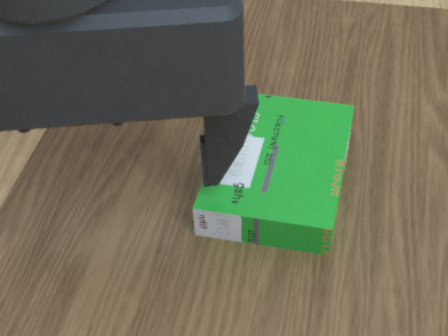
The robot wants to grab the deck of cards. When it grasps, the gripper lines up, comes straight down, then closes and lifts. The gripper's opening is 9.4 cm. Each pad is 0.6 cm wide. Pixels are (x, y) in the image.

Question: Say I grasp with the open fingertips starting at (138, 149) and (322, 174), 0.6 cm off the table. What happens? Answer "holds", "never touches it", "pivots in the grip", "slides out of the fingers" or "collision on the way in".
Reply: collision on the way in
